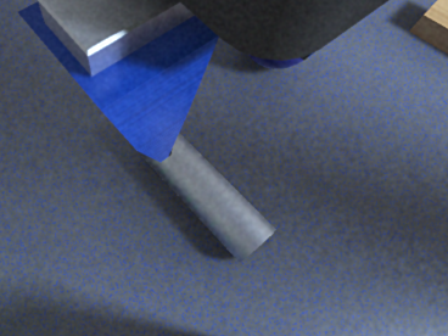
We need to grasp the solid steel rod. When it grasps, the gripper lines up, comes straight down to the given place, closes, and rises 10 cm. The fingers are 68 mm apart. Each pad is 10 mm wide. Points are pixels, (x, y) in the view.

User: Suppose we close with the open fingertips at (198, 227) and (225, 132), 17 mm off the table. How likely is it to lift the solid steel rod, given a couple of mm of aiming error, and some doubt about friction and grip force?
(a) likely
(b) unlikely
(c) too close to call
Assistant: b
